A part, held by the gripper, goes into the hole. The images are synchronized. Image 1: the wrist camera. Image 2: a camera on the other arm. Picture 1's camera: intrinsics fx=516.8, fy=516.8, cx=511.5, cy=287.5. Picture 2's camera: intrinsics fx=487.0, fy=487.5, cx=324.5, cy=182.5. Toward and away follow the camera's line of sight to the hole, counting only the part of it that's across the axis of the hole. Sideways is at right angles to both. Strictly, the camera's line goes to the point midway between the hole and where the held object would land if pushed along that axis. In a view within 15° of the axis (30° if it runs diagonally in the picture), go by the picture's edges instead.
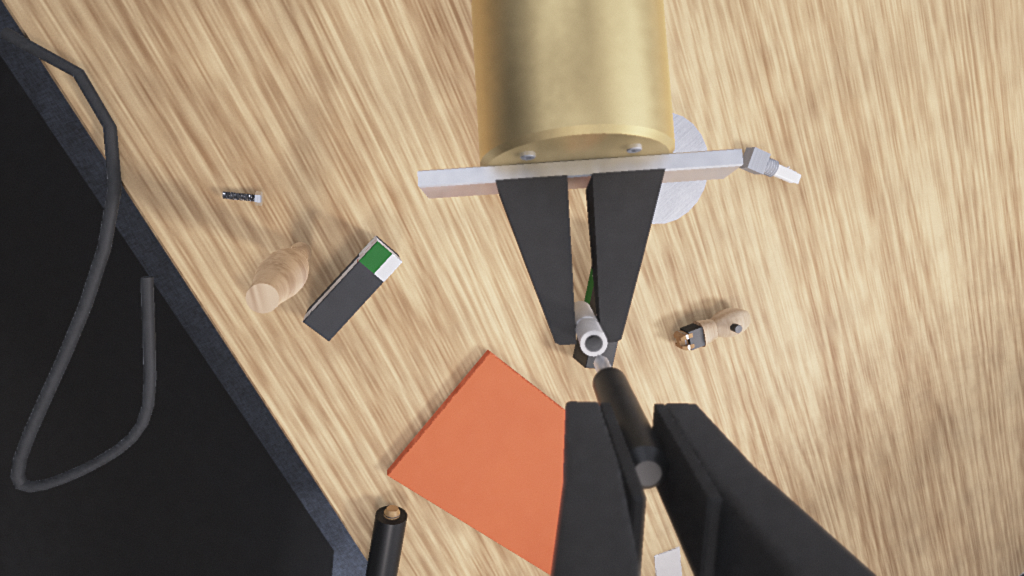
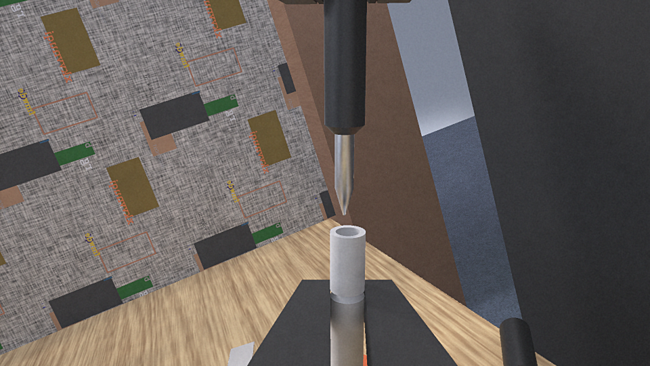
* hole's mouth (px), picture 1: (593, 343)
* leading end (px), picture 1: (598, 355)
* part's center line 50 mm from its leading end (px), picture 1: (631, 435)
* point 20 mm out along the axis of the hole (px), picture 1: (603, 366)
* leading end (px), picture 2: (344, 214)
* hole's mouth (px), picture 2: (347, 231)
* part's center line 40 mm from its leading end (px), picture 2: (345, 40)
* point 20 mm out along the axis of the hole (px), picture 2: (348, 148)
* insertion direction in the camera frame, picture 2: [0.01, 0.96, 0.27]
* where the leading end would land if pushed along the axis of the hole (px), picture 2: (344, 227)
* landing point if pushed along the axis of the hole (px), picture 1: (596, 351)
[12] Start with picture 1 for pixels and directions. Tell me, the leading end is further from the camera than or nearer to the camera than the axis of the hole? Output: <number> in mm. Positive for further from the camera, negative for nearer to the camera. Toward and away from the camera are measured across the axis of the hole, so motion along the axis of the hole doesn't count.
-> +2.9
